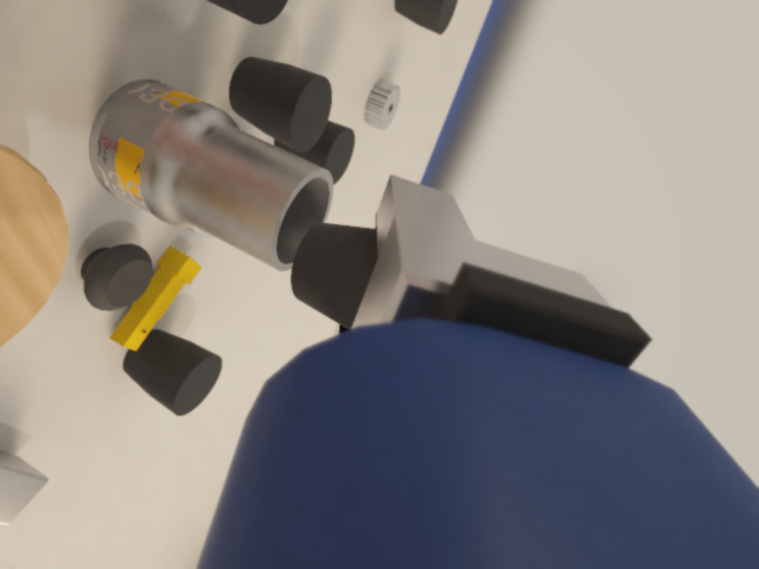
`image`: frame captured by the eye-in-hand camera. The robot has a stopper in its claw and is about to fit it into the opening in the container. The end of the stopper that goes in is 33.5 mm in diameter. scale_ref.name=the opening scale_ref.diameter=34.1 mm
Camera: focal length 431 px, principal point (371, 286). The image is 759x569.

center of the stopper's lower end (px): (314, 262)
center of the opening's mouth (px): (304, 221)
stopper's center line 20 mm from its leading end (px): (367, 280)
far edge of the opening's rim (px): (318, 230)
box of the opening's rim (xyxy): [276, 176, 329, 264]
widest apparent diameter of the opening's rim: 95 px
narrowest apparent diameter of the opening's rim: 37 px
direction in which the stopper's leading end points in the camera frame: [-0.90, -0.31, 0.32]
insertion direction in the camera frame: [-0.87, -0.45, 0.19]
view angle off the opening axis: 67.4°
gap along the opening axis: 12.9 mm
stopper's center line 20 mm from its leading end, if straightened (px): (365, 288)
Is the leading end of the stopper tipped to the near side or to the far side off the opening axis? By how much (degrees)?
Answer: far side, 7.7°
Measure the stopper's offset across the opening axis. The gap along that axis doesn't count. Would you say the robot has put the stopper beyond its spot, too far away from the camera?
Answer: No
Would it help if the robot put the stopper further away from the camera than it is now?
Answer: Yes
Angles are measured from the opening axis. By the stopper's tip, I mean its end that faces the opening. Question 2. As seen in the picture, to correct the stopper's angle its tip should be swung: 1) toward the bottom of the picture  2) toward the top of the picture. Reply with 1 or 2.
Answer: 2
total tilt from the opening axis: 11.1°
